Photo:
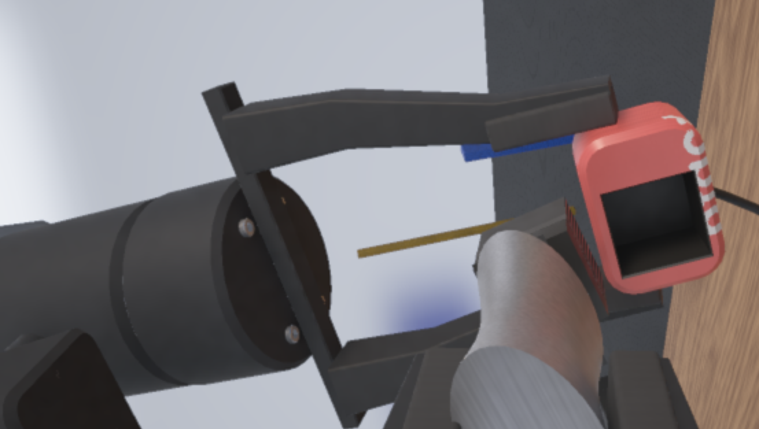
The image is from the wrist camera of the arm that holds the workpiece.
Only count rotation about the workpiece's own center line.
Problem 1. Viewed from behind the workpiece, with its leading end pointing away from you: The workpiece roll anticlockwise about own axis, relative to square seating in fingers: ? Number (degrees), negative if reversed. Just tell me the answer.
26
